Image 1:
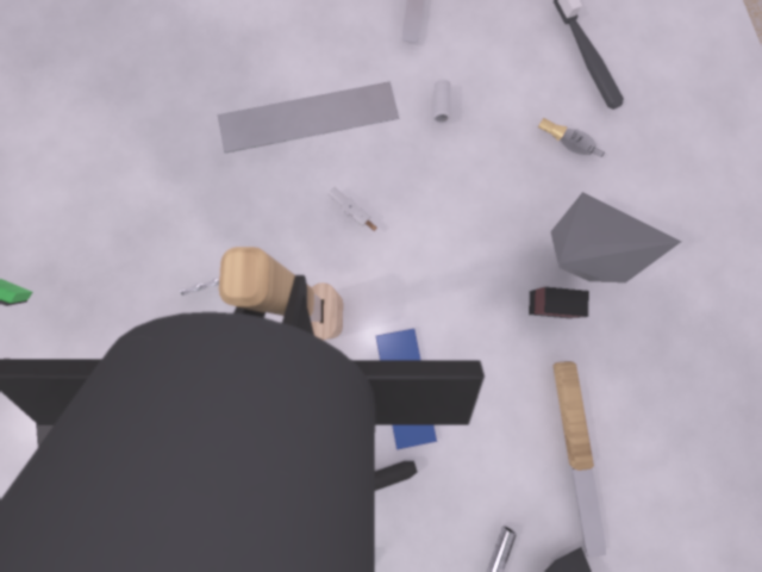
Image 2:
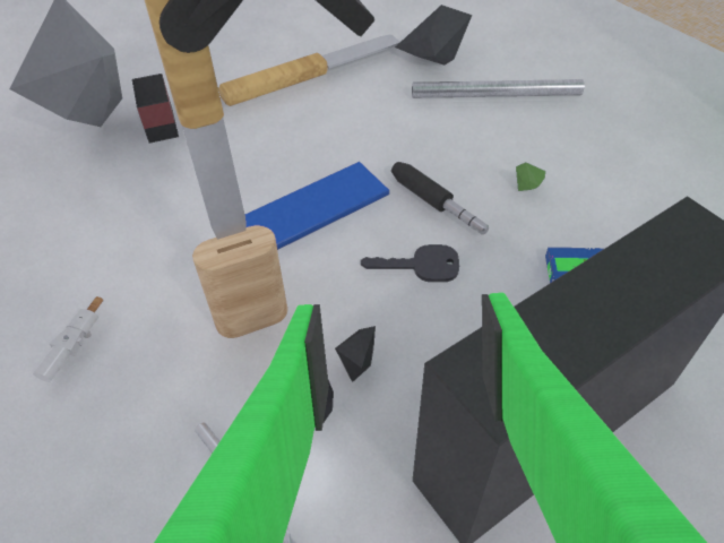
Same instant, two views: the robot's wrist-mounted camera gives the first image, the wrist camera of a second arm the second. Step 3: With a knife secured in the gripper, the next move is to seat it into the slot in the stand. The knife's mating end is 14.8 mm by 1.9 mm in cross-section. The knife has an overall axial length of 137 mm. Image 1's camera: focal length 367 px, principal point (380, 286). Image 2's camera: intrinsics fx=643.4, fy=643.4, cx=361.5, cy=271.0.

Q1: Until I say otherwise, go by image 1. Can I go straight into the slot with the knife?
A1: Yes. It's lined up and straight, so guide it straight in.
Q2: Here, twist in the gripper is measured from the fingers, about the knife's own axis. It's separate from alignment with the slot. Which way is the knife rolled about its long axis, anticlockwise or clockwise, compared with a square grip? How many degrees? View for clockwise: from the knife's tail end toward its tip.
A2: 0 deg
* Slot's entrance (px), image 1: (321, 311)
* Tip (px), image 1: (320, 310)
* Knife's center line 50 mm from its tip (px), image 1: (305, 303)
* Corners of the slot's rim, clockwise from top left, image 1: (320, 299), (324, 299), (323, 323), (319, 323)
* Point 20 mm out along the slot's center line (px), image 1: (317, 309)
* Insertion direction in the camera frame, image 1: [-0.02, 0.13, 0.99]
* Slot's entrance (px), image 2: (234, 246)
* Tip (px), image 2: (231, 234)
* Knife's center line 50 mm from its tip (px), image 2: (207, 142)
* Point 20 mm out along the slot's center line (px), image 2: (226, 214)
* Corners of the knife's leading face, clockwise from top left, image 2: (216, 238), (245, 229), (246, 230), (217, 239)
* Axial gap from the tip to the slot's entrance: 7.7 mm
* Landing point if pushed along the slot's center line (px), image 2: (234, 246)
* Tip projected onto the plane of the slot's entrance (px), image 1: (321, 311)
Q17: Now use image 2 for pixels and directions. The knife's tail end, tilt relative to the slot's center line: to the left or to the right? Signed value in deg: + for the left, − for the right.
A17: 0
